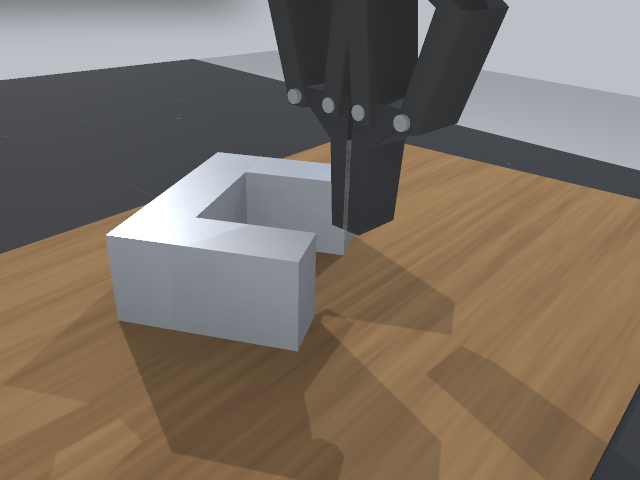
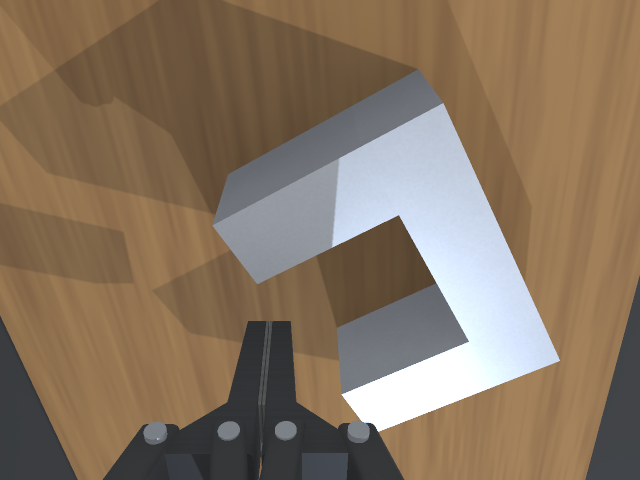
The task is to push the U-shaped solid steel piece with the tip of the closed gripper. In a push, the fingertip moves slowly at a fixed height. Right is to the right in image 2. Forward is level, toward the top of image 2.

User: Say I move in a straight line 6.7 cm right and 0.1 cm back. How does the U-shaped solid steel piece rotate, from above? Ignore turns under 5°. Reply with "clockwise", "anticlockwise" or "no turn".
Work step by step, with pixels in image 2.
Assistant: The push goes from [270, 346] to [507, 344].
In image 2, it goes mostly right.
The center of mass is at [410, 258]. Projected to the push's height, it's at [417, 279].
The push's line passes below the center of mass.
Pushing right, below the center of mass, turns it counterclockwise.
Answer: anticlockwise

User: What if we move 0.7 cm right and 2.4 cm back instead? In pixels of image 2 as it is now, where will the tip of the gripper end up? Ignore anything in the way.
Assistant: [296, 407]

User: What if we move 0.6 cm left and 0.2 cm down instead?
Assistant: [248, 341]
